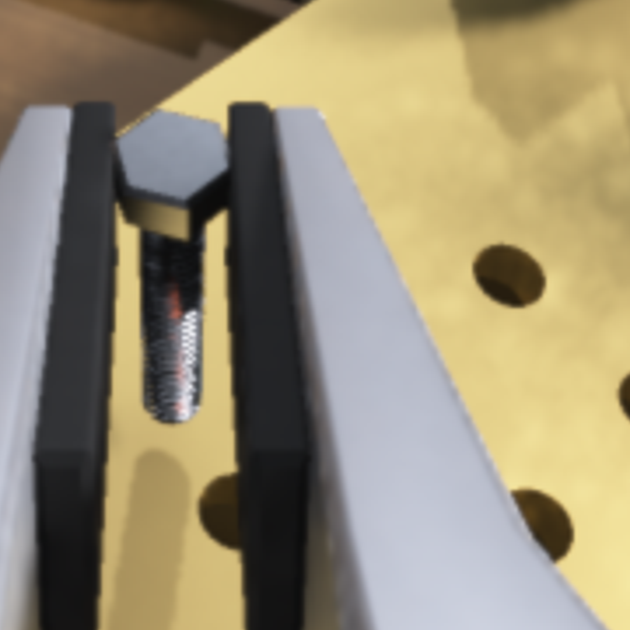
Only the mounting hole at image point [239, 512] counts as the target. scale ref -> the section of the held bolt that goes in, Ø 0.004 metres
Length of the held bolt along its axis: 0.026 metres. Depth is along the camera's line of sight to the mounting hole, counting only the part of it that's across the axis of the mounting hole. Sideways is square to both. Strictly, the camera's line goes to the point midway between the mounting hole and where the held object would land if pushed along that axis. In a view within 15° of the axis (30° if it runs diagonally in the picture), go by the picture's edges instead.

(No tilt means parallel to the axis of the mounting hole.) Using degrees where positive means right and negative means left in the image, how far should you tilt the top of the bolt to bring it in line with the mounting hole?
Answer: 9.9°

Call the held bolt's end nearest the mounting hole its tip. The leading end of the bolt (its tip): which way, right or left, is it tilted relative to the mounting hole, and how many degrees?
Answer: Right, 9.9°

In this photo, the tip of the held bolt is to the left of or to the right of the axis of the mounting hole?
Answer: Left

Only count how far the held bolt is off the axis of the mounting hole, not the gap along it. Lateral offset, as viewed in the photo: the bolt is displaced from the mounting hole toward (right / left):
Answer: Left

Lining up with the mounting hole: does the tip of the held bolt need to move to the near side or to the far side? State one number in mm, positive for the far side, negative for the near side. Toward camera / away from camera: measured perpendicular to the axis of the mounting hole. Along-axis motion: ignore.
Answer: -4.1

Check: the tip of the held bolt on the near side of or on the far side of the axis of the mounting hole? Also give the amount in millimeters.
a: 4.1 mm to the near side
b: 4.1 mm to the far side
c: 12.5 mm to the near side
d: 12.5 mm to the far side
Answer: b
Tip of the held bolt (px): (171, 400)
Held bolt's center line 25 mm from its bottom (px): (172, 169)
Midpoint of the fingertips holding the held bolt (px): (171, 182)
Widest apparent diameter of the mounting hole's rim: 86 px
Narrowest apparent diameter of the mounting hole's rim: 75 px
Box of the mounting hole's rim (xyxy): [197, 473, 281, 551]
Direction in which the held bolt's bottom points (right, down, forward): [0.00, 0.60, 0.80]
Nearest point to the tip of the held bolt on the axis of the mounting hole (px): (248, 494)
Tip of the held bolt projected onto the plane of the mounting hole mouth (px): (165, 419)
